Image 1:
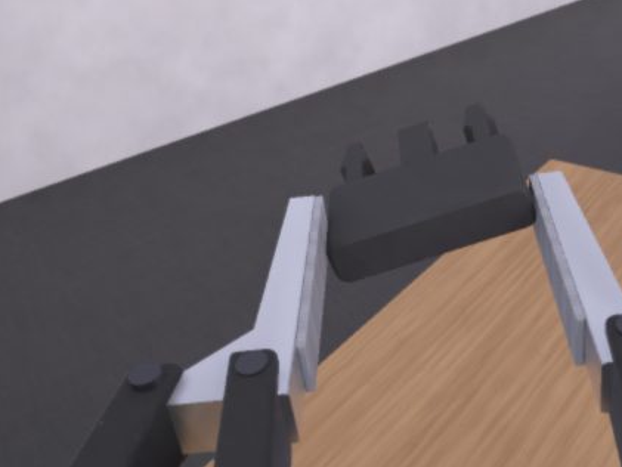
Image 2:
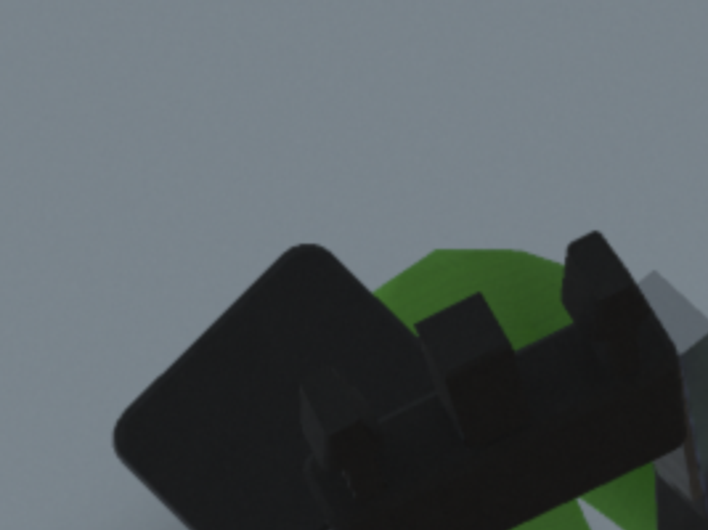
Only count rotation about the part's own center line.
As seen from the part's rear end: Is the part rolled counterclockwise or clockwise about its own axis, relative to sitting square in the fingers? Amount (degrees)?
counterclockwise, 13°

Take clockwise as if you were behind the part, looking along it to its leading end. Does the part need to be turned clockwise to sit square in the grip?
yes

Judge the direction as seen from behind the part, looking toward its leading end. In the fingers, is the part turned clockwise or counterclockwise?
counterclockwise
